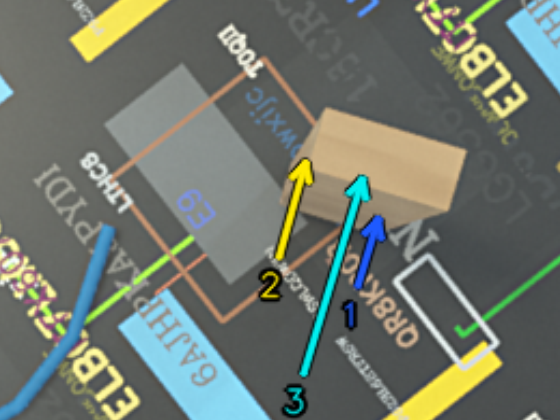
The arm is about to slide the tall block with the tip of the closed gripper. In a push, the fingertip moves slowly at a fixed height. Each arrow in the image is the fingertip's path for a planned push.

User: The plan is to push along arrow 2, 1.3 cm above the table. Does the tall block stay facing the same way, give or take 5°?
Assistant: No.
